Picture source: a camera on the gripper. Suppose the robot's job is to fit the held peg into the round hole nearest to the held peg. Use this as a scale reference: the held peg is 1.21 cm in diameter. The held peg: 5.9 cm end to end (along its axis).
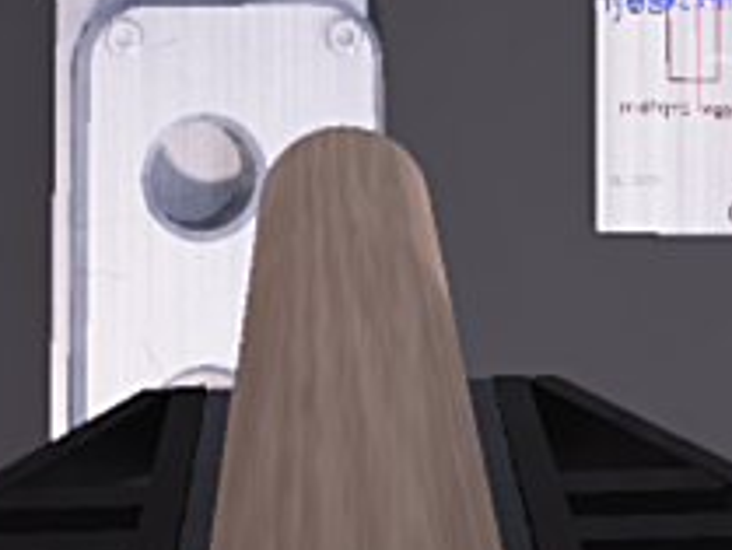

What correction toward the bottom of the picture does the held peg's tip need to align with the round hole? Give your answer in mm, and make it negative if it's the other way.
+3.8
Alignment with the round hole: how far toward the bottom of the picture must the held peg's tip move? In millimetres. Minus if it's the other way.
+3.8
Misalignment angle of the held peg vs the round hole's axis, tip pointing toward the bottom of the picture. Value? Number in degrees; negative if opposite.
-14
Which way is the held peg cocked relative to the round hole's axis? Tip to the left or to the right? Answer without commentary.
right
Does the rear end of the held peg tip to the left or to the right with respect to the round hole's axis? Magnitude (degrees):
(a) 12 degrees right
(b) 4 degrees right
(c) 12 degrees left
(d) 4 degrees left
c
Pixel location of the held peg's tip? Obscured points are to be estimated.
[343, 199]
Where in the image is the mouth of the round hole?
[204, 177]
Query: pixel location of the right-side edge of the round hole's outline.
[258, 176]
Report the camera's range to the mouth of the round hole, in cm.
18.4 cm
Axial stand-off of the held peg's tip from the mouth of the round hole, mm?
Unclear from nearly end-on: probably 72 to 91 mm. A look from the side would settle it.
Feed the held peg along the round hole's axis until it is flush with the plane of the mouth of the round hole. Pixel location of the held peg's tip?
[203, 145]
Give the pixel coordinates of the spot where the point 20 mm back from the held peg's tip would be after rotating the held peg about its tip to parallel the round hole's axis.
[419, 229]
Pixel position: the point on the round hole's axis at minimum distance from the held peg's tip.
[346, 253]
